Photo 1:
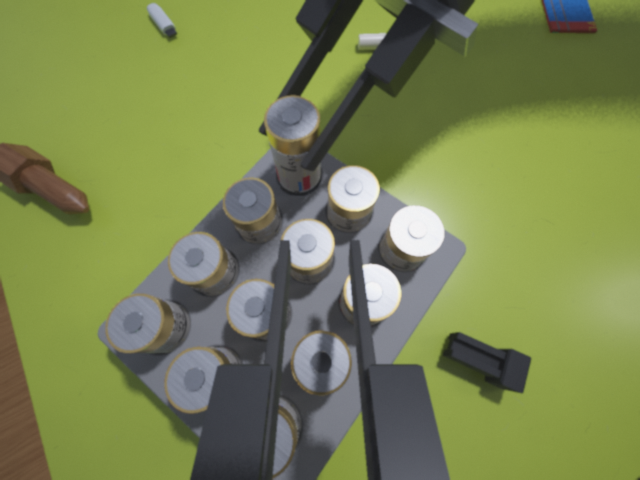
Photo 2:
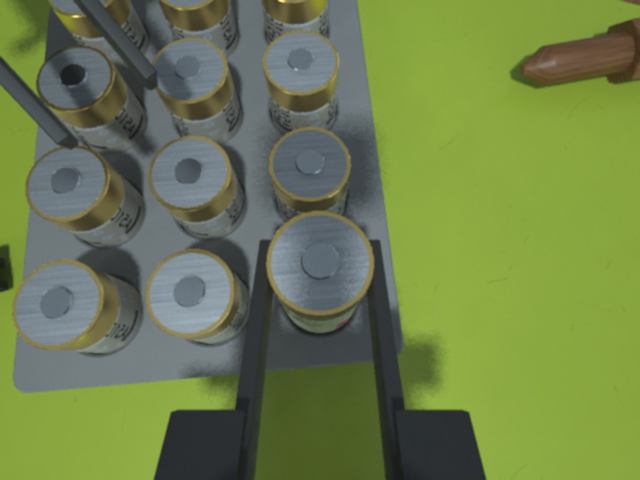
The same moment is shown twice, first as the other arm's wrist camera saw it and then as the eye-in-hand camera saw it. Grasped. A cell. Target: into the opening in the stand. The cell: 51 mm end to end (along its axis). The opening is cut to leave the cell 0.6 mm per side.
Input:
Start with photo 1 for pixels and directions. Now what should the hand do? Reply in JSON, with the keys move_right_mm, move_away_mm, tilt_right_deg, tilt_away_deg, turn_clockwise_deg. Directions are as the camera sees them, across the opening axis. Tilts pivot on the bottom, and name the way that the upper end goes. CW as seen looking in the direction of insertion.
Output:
{"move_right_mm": 0.1, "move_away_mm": 0.0, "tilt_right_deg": 0, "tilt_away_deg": 0, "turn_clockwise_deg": 0}
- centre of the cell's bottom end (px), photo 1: (299, 173)
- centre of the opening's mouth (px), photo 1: (299, 175)
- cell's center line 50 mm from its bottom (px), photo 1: (291, 117)
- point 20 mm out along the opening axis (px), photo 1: (297, 157)
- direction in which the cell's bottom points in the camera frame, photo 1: [0.01, 0.32, 0.95]
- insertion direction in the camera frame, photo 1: [0.01, 0.32, 0.95]
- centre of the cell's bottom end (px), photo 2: (320, 294)
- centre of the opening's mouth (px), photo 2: (319, 295)
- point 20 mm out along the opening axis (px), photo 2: (320, 285)
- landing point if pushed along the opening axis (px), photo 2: (319, 295)
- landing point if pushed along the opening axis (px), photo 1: (299, 175)
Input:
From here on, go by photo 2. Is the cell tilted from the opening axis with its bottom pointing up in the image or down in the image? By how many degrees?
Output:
0°
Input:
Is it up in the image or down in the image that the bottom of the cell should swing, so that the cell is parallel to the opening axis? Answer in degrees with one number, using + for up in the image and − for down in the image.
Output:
0
